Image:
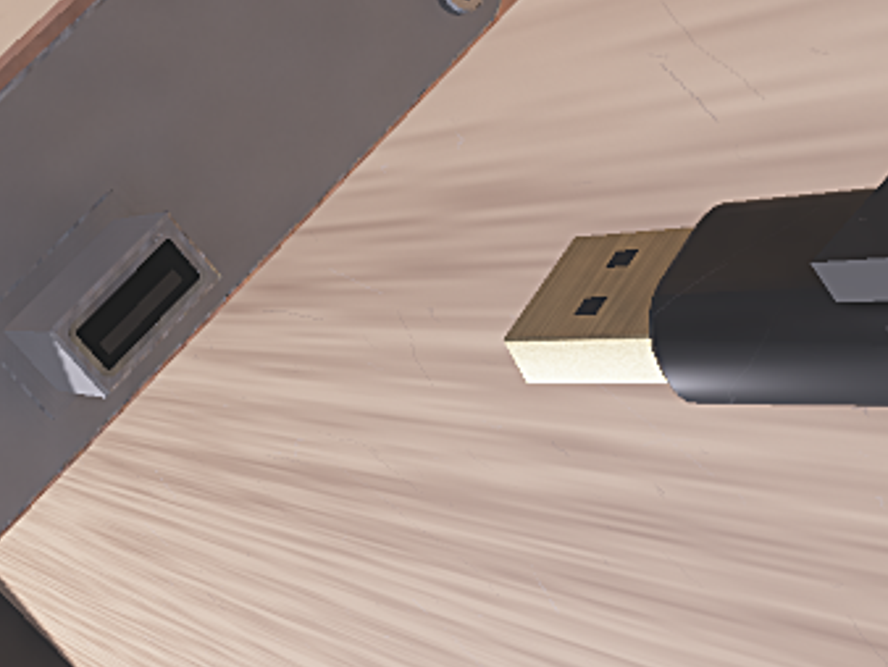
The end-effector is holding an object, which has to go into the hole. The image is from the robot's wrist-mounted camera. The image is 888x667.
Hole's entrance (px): x=138, y=304
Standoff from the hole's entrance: 26.9 mm
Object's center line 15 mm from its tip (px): x=746, y=300
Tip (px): x=550, y=309

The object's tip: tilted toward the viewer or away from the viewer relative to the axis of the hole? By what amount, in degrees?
Toward, 16.6°

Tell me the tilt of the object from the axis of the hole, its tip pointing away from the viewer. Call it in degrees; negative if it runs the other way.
-16.6
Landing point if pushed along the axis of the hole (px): x=357, y=309

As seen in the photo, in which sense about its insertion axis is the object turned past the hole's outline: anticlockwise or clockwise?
clockwise

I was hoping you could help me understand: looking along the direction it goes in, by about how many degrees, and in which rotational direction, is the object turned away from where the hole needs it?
2.5° clockwise

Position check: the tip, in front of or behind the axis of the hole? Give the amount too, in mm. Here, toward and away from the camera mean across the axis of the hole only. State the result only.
Behind, 21.9 mm

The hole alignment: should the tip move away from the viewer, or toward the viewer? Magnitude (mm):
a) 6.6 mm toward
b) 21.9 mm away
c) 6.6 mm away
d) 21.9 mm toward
d
